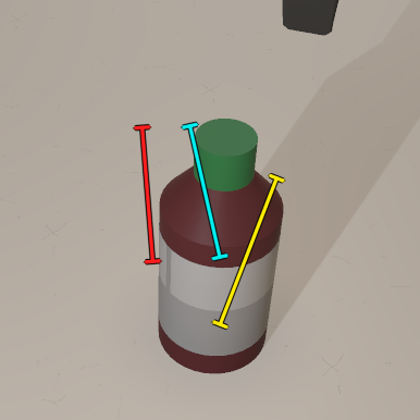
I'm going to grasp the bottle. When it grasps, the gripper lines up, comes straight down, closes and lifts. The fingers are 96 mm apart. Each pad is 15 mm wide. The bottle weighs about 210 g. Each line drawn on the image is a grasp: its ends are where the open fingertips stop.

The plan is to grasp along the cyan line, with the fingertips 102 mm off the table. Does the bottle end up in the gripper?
Yes
